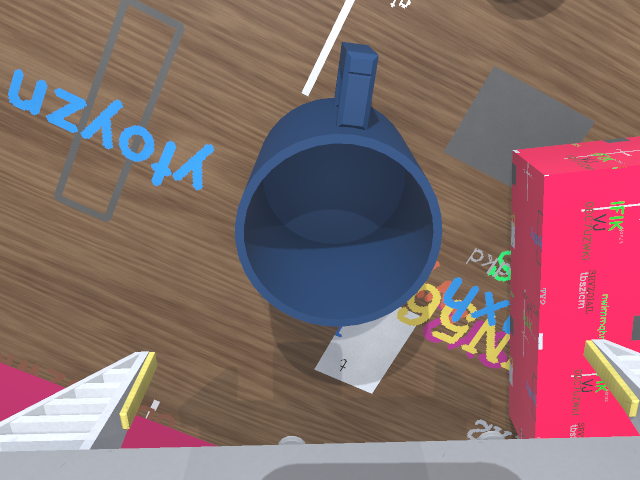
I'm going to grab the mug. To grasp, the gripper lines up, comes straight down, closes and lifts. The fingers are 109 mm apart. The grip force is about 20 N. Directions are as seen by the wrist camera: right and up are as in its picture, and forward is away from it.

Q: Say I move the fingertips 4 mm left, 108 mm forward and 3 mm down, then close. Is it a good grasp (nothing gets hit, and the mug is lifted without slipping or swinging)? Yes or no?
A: No

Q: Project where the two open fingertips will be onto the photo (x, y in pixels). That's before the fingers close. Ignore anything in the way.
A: [216, 315] and [463, 309]
